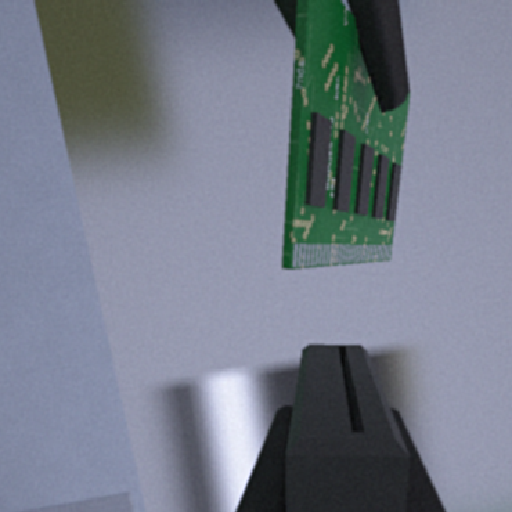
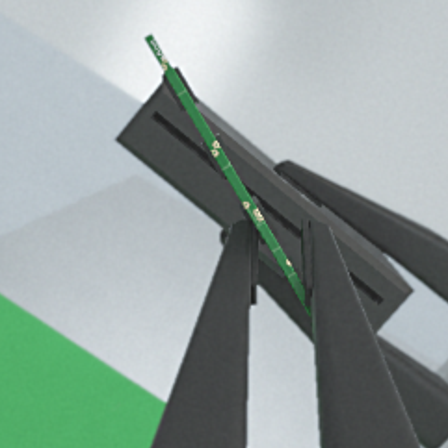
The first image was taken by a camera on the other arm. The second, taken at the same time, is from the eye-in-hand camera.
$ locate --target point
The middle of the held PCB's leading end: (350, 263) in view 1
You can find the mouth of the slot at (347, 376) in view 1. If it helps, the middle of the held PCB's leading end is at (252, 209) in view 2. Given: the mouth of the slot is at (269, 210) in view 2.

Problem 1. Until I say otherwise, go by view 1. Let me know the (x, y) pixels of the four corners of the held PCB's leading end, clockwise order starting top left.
(284, 268), (383, 260), (389, 260), (294, 269)
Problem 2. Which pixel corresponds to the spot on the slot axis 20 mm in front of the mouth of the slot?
(350, 282)
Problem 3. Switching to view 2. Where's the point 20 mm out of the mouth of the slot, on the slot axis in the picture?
(272, 224)
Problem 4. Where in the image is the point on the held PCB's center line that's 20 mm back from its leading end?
(258, 220)
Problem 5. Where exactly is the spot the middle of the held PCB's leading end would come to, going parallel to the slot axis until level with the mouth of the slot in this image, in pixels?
(251, 194)
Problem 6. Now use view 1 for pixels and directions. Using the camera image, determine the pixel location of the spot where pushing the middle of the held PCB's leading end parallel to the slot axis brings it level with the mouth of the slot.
(347, 370)
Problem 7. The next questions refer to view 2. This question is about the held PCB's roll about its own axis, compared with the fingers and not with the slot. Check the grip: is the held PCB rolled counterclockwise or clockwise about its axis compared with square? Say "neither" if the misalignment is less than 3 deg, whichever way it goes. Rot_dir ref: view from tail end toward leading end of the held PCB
counterclockwise
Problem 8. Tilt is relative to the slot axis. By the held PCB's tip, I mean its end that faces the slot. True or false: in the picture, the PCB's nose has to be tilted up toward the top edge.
True
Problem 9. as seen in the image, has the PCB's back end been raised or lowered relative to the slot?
it's been raised.
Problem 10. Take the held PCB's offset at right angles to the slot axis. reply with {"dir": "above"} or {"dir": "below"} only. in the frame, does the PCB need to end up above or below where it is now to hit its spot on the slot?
{"dir": "below"}
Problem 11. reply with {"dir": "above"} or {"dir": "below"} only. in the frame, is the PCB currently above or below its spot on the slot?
{"dir": "above"}
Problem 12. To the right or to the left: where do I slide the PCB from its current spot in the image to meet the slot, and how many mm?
To the right, 4 mm
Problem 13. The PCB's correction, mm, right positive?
4 mm
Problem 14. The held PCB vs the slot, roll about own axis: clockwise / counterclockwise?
clockwise
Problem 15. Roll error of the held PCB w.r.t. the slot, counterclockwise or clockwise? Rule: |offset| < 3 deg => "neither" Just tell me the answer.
clockwise
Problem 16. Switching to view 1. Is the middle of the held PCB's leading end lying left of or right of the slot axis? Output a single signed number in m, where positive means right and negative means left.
0.000
